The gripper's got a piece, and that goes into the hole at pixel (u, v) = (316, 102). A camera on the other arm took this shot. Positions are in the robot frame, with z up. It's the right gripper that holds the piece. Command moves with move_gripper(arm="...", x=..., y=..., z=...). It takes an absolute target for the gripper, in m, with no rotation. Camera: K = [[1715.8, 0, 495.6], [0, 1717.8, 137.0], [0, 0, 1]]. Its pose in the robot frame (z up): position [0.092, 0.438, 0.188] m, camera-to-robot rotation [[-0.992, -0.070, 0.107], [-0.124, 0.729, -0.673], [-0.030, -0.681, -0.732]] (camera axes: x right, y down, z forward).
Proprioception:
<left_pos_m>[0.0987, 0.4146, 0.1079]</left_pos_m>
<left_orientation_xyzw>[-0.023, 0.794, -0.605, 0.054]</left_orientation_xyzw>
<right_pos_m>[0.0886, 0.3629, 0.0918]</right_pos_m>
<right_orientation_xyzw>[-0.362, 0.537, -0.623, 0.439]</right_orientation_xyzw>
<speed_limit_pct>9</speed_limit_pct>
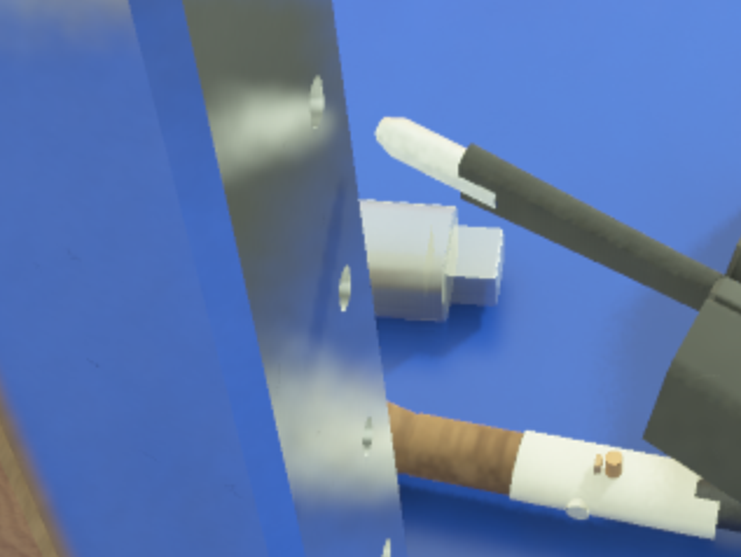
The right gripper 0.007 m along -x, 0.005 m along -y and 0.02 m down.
move_gripper(arm="right", x=0.0816, y=0.3579, z=0.0718)
